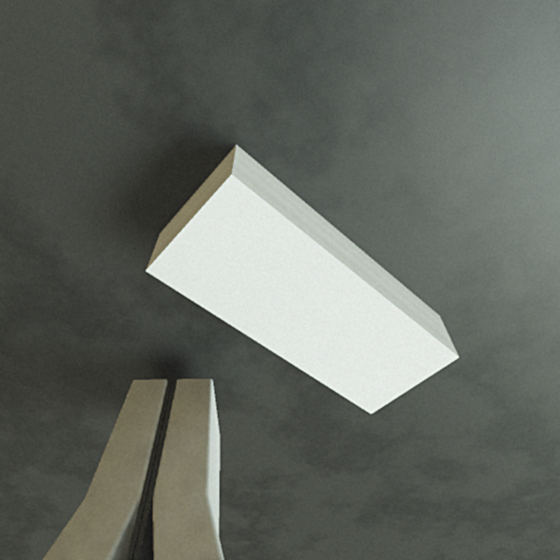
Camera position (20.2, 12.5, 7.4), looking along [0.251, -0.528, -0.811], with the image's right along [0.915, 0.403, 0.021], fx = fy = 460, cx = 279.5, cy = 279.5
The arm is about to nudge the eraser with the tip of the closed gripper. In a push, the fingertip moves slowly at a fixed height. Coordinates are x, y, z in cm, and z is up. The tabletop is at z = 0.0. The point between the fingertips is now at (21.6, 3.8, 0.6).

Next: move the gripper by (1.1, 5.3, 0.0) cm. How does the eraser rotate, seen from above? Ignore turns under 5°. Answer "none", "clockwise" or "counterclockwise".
clockwise

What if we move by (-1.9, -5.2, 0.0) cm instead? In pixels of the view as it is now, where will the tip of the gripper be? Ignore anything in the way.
(58, 506)
